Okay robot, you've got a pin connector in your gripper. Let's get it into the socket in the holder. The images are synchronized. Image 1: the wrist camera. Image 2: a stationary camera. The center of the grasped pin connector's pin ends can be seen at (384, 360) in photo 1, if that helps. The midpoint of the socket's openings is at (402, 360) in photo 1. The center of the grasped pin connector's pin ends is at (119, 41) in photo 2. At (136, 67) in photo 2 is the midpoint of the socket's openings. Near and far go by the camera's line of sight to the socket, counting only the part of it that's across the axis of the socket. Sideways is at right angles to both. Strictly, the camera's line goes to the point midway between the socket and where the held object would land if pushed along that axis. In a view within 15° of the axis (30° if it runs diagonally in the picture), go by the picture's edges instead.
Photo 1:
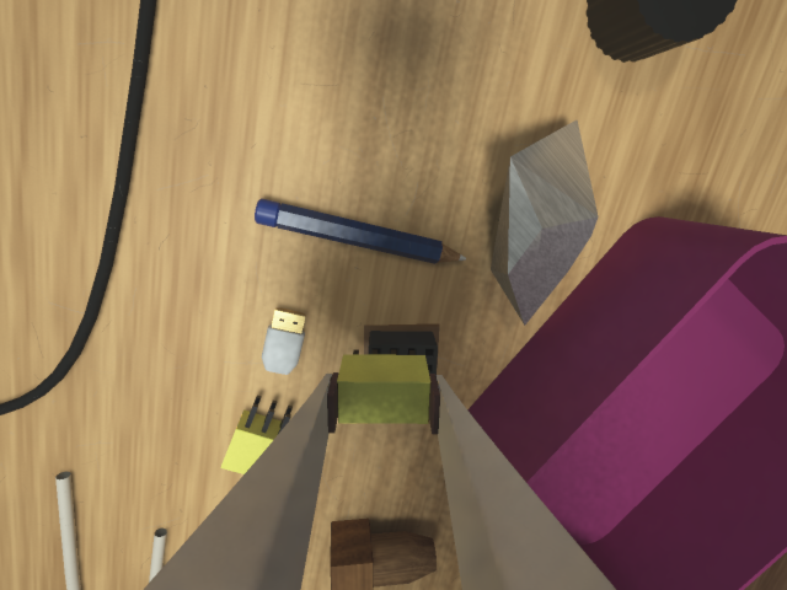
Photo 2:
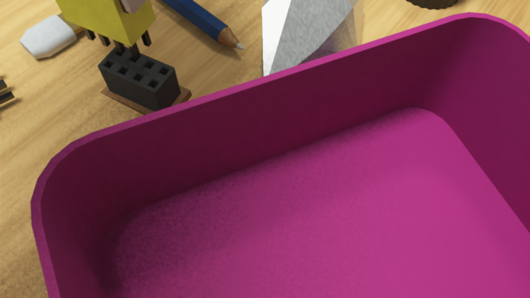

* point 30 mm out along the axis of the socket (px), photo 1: (406, 393)
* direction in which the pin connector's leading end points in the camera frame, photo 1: [-0.01, -0.29, 0.96]
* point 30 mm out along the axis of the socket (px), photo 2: (116, 14)
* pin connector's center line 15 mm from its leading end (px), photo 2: (108, 14)
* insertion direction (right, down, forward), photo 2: [0.00, 0.51, 0.86]
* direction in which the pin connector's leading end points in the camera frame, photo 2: [0.01, 0.51, 0.86]
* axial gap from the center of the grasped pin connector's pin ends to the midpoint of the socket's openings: 8.4 mm
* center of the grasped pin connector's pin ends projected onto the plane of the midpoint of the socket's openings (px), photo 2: (125, 54)
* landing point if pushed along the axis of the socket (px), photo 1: (384, 352)

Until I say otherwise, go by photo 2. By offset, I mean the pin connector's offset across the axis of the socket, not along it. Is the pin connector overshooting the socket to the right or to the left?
left

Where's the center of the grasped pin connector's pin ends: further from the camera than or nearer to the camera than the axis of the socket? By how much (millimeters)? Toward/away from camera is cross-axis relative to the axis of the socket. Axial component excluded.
9.2 mm further

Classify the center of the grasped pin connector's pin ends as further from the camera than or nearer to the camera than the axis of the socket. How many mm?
9.2 mm further

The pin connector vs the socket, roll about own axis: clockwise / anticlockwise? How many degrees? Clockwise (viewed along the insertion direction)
0.3 deg anticlockwise
